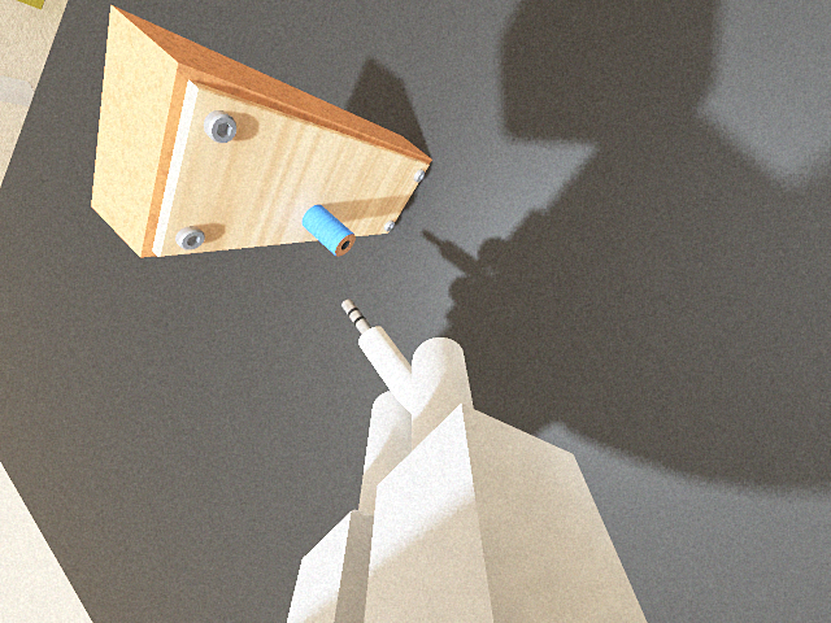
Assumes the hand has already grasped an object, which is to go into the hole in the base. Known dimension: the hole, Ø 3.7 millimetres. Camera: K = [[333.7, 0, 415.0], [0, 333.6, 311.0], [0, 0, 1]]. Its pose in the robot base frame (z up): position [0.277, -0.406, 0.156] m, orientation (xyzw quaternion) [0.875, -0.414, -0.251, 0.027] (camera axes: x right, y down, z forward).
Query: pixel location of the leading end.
(346, 302)

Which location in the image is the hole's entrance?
(345, 245)

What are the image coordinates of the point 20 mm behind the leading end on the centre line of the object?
(382, 352)

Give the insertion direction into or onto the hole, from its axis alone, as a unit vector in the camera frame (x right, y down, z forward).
[-0.74, -0.66, 0.16]

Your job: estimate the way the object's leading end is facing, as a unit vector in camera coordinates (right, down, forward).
[-0.58, -0.69, 0.44]

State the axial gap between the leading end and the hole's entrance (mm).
14.9

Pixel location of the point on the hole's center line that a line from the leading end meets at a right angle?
(378, 274)

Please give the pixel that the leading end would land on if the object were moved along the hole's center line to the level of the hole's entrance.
(311, 270)

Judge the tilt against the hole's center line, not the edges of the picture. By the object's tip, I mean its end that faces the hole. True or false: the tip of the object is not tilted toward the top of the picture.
False

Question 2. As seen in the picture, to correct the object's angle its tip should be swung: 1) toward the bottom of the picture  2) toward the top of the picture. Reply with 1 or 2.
1

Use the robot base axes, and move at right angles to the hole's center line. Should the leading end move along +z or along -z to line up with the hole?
-z

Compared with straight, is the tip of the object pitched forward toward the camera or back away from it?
The tip is pitched back away from the camera.

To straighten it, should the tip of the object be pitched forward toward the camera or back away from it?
The tip should be pitched forward toward the camera.

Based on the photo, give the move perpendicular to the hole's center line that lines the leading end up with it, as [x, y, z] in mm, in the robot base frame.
[8.3, 0.0, -11.1]

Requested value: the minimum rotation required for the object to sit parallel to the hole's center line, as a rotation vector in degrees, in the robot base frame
[18, 0, -1]

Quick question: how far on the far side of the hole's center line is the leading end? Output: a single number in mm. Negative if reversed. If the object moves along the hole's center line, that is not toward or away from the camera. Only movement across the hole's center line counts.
-5.2

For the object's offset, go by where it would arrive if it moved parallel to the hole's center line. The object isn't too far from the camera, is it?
No, it isn't.

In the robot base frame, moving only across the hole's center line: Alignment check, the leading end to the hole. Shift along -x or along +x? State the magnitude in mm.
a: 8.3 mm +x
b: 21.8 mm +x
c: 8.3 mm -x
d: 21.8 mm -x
a

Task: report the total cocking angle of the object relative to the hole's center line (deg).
18.4
